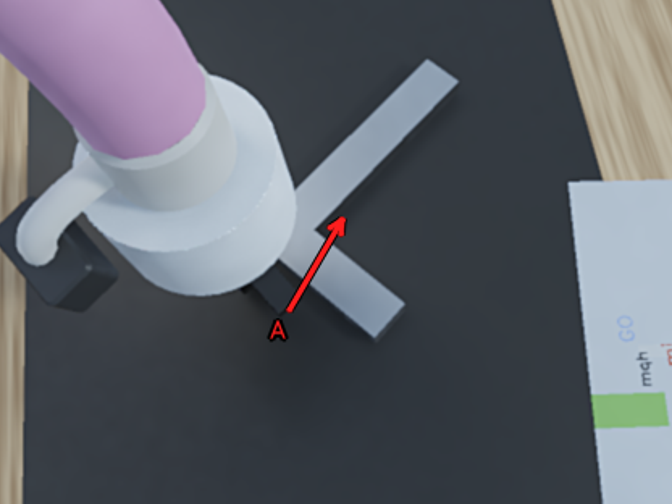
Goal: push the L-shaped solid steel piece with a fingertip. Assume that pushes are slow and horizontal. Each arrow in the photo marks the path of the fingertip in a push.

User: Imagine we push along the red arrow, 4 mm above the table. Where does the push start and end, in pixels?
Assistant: From (289, 310) to (342, 219)

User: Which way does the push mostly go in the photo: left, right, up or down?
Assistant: up

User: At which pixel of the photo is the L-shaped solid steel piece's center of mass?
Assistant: (355, 196)

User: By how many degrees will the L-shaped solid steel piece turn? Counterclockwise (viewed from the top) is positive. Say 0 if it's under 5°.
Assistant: 0
